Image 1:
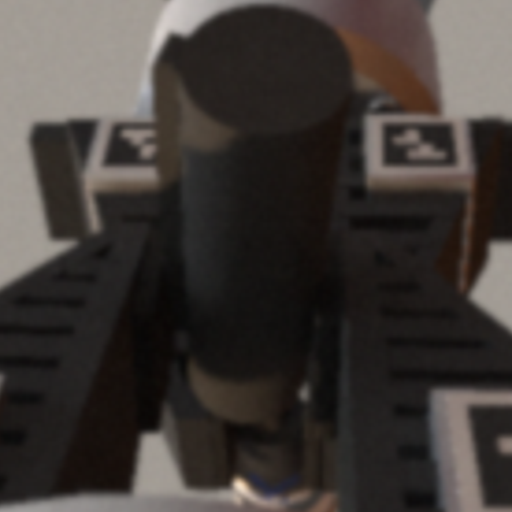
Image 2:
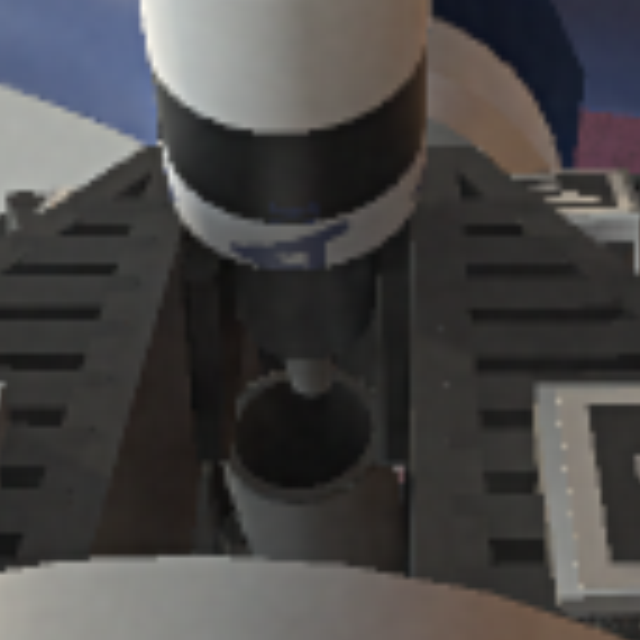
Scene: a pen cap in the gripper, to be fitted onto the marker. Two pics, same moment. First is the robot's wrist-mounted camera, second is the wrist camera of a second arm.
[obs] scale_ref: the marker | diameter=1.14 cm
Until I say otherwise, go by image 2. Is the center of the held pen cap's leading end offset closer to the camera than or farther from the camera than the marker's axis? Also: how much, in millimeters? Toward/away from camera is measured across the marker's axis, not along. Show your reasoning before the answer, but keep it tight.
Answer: Leading end at [302, 431], marker at [312, 377]
Gap along the axis ≈ 11.7 mm
Pushed straight on, it lands at [295, 356]
Its miss has a component of 21.7 px farther from the camera
Scale that way ≈ 10.52 px/mm
Offset = 21.7 / 10.52 = 2.1 mm
Answer: 2.1 mm farther
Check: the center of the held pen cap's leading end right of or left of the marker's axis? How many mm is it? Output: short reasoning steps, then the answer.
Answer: Leading end at [302, 431], marker at [312, 377]
Gap along the axis ≈ 11.7 mm
Pushed straight on, it lands at [295, 356]
Its miss has a component of 14.3 px left
Scale that way ≈ 12.57 px/mm
Offset = 14.3 / 12.57 = 1.1 mm
Answer: 1.1 mm left
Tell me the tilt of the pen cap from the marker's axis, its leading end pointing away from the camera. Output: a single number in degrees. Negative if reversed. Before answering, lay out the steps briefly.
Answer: Leading end at [302, 431]
20 mm back along its center line: [332, 555]
If it were straight, that would be at [312, 538]
The difference has a component of 19.8 px closer to the camera
At about 9.33 px/mm, that's 19.8 / 9.33 = 2.1 mm
Its back end leans asin(2.1 / 20) = 6° that way, so its leading end points farther from the camera
Answer: 6
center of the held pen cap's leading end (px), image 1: [248, 370]
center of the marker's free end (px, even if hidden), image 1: [265, 387]
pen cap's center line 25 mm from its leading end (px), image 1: [254, 265]
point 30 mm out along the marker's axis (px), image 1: [248, 295]
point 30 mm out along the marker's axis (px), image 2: [325, 548]
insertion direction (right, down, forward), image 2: [0.00, -0.64, -0.77]
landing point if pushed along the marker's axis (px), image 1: [255, 401]
